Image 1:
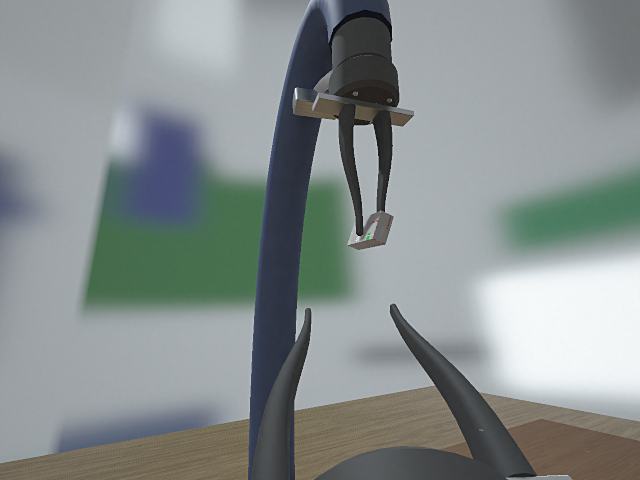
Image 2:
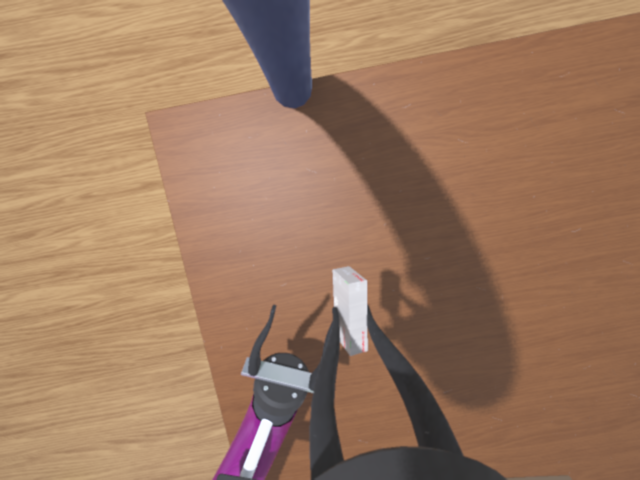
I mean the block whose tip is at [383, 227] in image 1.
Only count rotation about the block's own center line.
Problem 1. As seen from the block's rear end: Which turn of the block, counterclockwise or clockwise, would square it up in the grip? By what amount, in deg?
Clockwise, 20°
